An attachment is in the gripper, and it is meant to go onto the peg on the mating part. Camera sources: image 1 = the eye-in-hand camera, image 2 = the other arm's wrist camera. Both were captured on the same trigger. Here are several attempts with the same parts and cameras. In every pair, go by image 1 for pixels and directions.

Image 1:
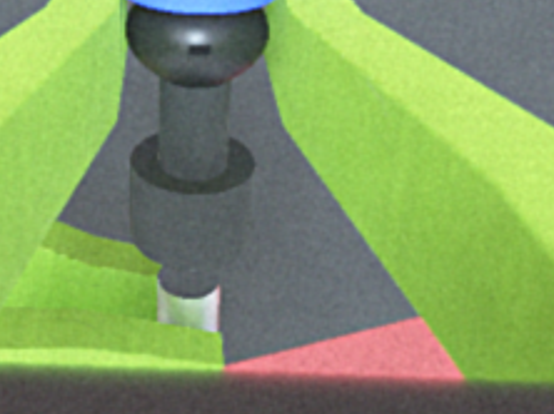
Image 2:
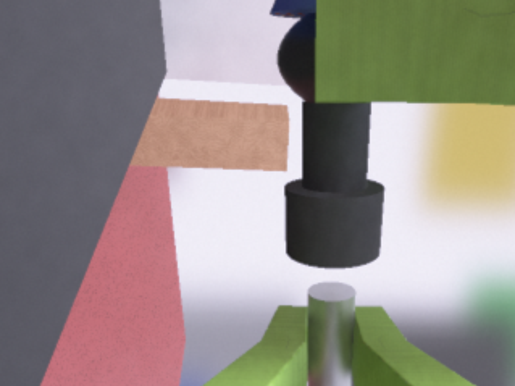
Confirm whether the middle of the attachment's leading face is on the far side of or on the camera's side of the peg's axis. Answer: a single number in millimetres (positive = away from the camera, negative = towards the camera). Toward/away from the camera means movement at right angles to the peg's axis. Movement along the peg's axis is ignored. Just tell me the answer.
0

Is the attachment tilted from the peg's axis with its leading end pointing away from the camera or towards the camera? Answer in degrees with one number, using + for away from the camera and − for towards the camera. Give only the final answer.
0

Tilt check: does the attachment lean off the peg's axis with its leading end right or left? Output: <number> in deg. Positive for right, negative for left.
0
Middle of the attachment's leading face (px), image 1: (190, 232)
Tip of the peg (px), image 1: (188, 277)
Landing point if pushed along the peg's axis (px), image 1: (188, 277)

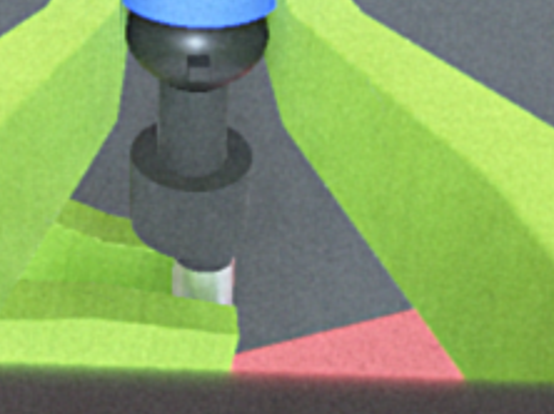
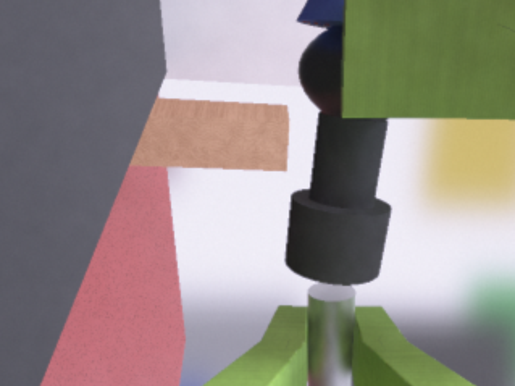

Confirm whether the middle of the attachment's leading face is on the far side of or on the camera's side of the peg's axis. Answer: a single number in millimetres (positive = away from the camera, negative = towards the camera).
0

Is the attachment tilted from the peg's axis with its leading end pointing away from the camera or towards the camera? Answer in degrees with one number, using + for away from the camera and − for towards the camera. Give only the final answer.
6

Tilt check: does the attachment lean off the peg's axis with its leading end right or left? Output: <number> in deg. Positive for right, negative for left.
-1
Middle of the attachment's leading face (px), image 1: (188, 218)
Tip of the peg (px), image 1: (203, 253)
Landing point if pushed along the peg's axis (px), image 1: (187, 251)

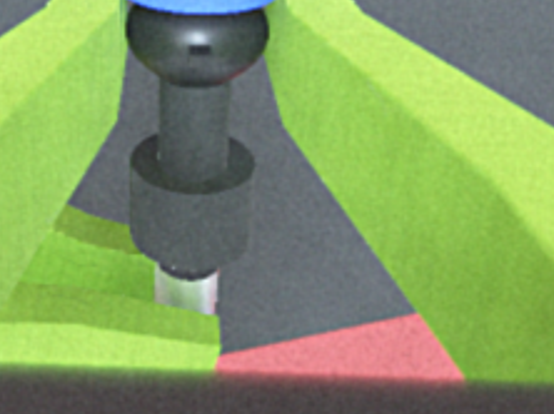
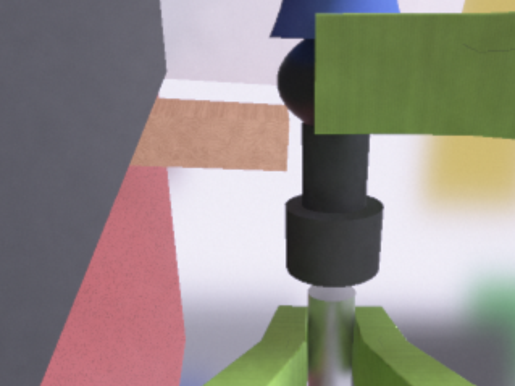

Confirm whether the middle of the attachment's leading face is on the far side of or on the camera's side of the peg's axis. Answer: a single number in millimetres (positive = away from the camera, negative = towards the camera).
0

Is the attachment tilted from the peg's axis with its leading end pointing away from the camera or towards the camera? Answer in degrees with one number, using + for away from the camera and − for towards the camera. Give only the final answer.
0

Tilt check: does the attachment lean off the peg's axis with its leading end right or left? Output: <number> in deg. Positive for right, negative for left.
3
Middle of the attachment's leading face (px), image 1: (190, 232)
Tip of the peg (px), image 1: (187, 260)
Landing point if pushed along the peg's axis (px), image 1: (187, 260)

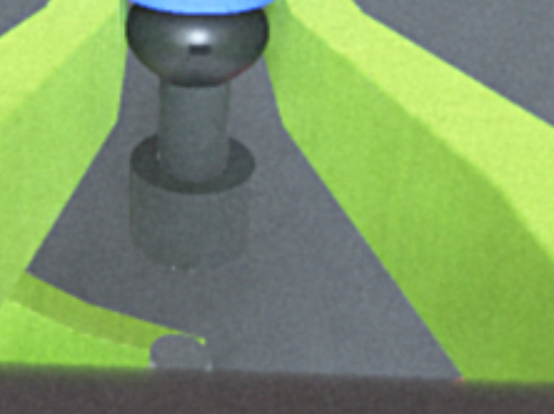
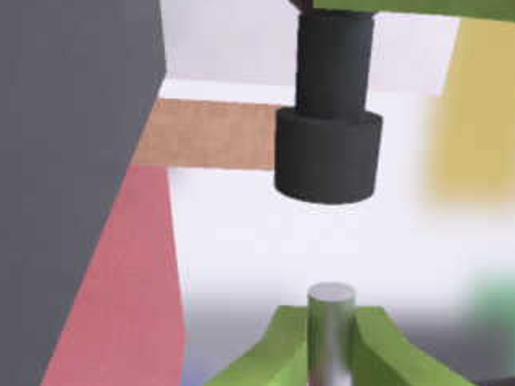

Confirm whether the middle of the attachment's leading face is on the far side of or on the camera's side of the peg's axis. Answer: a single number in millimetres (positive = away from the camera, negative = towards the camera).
2

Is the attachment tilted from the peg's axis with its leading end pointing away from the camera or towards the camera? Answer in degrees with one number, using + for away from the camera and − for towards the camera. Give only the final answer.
3

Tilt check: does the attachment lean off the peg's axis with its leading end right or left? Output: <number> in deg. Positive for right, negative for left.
5
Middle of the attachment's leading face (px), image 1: (190, 232)
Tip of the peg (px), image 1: (180, 355)
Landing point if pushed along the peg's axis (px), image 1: (175, 346)

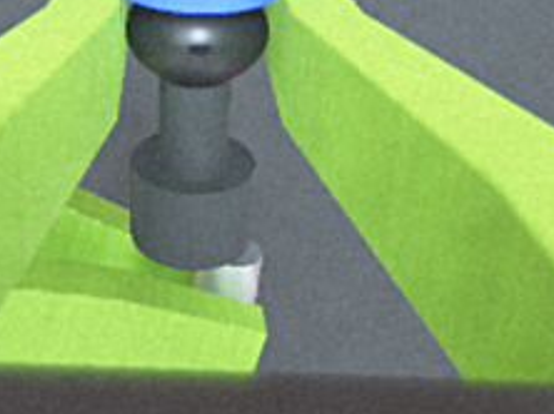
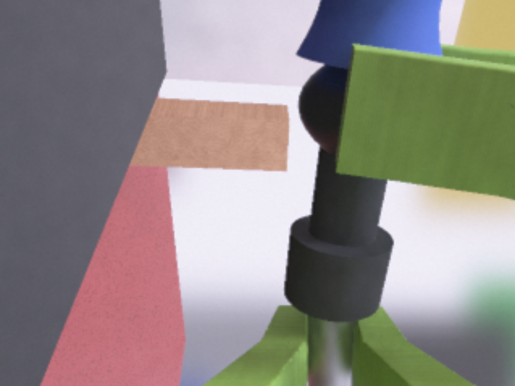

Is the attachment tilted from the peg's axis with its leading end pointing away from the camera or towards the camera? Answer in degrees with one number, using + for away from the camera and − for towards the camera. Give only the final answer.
7

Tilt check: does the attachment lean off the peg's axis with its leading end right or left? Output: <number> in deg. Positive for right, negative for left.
5
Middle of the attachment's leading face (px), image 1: (190, 232)
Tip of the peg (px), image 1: (229, 248)
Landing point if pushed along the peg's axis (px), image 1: (188, 243)

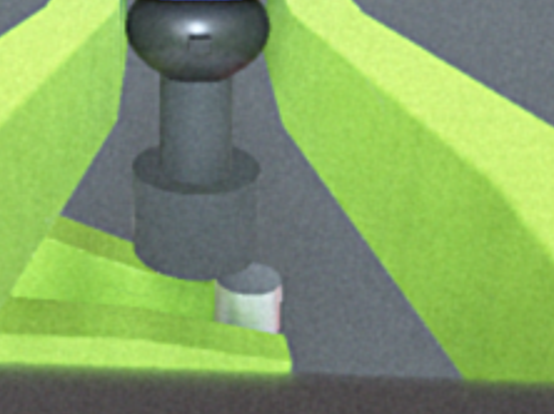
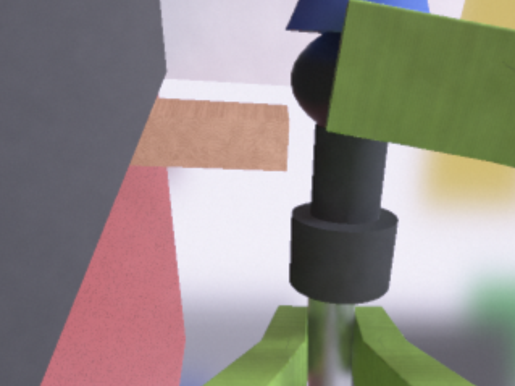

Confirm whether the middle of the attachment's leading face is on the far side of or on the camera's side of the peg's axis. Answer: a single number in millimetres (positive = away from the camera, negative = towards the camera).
-2

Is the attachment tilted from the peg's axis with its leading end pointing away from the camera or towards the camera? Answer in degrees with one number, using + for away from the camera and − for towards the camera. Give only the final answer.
3

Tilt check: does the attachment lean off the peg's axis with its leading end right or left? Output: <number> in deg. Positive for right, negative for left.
1
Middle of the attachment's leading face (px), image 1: (195, 246)
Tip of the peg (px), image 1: (247, 277)
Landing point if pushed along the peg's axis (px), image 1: (194, 279)
